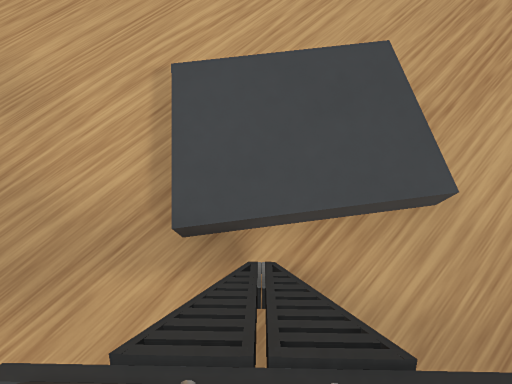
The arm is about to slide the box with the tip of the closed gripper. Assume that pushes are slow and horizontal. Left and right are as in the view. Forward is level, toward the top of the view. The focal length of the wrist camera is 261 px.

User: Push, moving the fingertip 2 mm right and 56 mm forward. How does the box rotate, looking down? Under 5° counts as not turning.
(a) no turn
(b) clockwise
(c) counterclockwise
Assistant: b

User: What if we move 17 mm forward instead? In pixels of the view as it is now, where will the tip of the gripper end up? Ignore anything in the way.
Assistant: (261, 237)
